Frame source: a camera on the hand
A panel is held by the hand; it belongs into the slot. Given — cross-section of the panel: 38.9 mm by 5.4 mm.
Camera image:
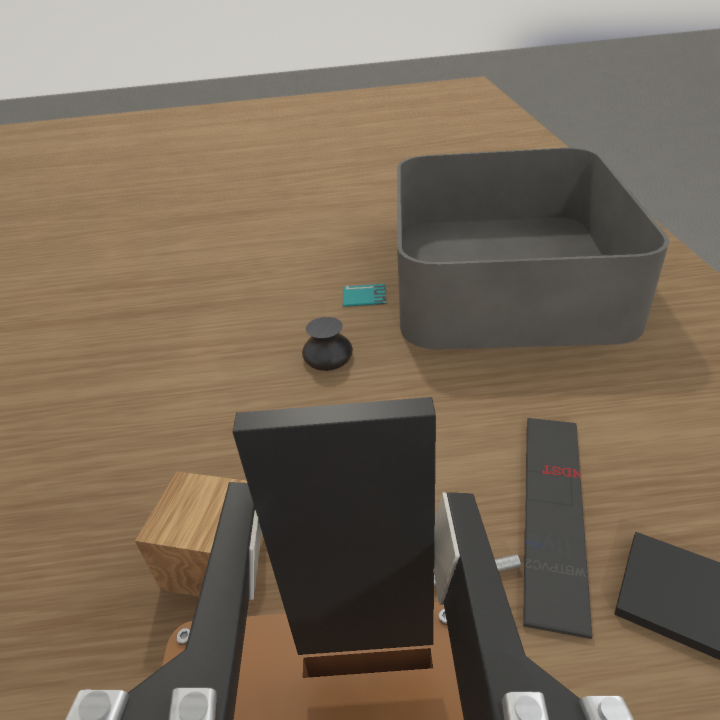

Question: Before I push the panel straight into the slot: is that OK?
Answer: Yes. It's lined up and straight, so push it straight in.
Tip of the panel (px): (365, 640)
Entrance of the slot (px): (367, 662)
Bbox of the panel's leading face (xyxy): [298, 626, 433, 655]
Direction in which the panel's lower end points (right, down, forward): [0.07, 0.79, 0.61]
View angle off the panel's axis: 26.2°
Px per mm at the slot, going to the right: 3.3
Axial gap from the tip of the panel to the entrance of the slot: 13.9 mm
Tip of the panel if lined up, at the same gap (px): (364, 640)
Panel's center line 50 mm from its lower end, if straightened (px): (351, 538)
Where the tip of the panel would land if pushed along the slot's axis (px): (368, 663)
